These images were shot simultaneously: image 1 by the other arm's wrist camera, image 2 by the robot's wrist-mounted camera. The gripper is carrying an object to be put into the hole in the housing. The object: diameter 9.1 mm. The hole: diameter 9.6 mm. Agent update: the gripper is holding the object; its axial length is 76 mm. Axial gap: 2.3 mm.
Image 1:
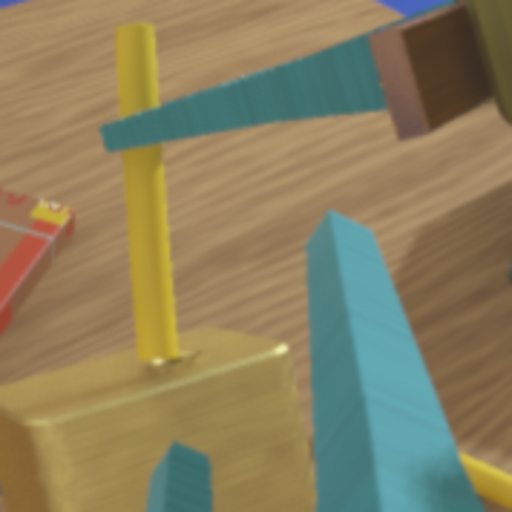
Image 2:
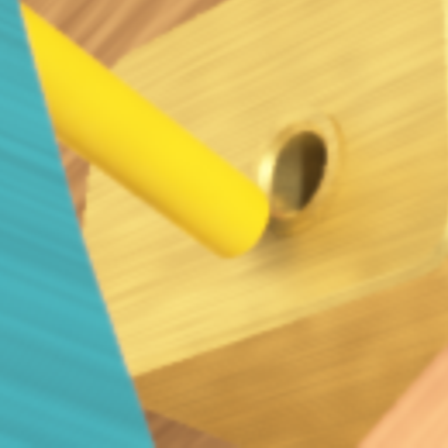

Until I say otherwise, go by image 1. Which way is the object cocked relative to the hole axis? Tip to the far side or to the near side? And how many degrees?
near side, 8°
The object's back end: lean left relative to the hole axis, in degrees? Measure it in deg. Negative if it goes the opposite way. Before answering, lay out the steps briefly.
Tip at [158, 358]
50 mm back along its center line: [141, 139]
If it were straight, that would be at [114, 142]
The difference has a component of 27.4 px right
At about 4.42 px/mm, that's 27.4 / 4.42 = 6.2 mm
Its back end leans asin(6.2 / 50) = 7° that way, so its tip points left
So: -7
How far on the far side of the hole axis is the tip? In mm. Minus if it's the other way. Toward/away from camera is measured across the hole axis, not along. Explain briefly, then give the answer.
Image 1: tip at [158, 358], hole at [176, 357]
Image 2: tip at [236, 220], hole at [292, 168]
Let g be the gap along the axis, d the offset away from image 1's camera, and s the offset to the right in image 1
s ≈ -4.2 mm
In image 1 it looks 0.6 mm out along the axis: 0.98 g + 0.22 d = 0.6
In image 2 it looks 7.9 mm across the axis (down is positive): -0.98 d - 0.19 s = 7.9
Solving: g = 2.2 mm, d = -7.2 mm
So: -7.2
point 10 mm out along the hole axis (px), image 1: [168, 316]
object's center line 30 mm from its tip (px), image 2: [62, 89]
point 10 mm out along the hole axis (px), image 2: [226, 136]
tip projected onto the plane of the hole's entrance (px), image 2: [251, 227]
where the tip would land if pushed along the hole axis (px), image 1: [160, 367]
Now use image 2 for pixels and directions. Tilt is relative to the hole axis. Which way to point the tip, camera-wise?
Toward the camera.
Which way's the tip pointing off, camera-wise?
Away from the camera.
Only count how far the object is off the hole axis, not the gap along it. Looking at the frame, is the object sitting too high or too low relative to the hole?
Too low
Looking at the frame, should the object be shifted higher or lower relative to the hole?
Higher
